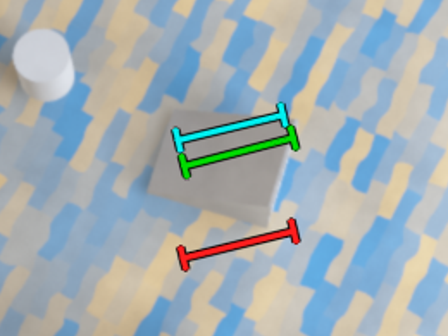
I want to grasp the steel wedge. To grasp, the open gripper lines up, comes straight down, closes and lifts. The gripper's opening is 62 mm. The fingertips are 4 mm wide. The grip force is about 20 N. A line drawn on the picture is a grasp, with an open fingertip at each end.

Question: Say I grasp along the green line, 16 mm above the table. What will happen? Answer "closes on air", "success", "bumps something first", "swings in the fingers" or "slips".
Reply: bumps something first
